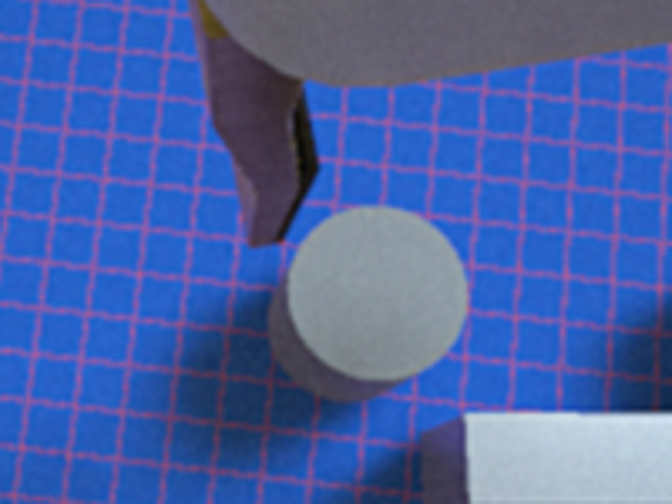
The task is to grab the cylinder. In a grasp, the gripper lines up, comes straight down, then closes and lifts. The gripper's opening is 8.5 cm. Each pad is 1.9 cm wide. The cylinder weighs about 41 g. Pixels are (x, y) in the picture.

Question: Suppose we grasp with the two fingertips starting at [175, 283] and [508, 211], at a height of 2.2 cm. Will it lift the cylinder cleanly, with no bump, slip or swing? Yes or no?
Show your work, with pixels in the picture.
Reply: Way in: clear.
The fingers overlap it by 1.1 cm from their tips.
Width at the pads: 3.9 cm
Once gripped, the pads press on it about 20° from head-on.
Weight: about 41 g
Center of mass: [361, 309], 1.4 cm horizontally from the middle of where it's gripped
The pads can hold that.
Answer: Yes
